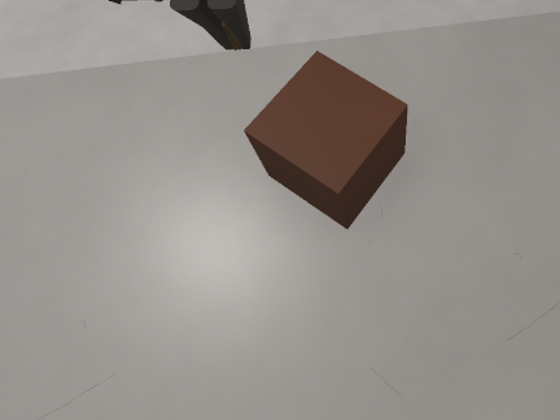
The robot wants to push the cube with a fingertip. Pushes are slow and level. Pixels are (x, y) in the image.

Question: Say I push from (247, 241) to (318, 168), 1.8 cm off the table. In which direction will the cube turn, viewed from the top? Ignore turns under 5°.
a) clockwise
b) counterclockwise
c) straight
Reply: c
